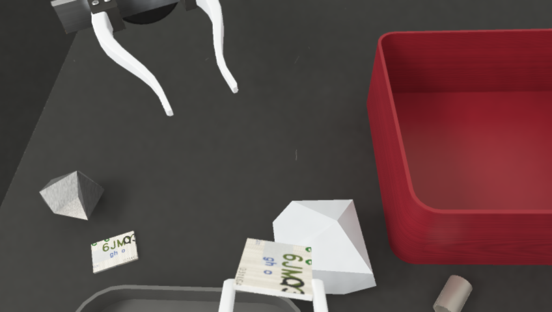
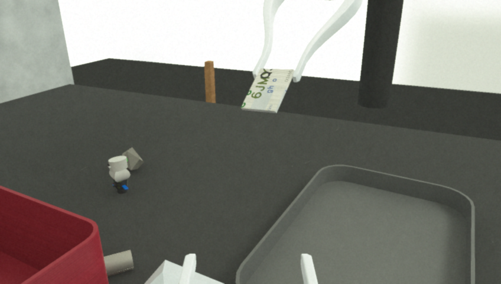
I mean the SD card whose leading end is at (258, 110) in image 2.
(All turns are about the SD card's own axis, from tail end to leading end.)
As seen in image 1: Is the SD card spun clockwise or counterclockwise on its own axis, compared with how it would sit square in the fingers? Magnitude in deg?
clockwise, 7 degrees
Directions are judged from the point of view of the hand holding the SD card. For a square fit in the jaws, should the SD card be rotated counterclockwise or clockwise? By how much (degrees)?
counterclockwise, 7 degrees
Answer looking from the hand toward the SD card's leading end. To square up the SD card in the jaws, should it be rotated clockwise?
no
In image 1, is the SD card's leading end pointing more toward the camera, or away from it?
away
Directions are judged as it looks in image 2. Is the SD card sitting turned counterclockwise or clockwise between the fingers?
counterclockwise
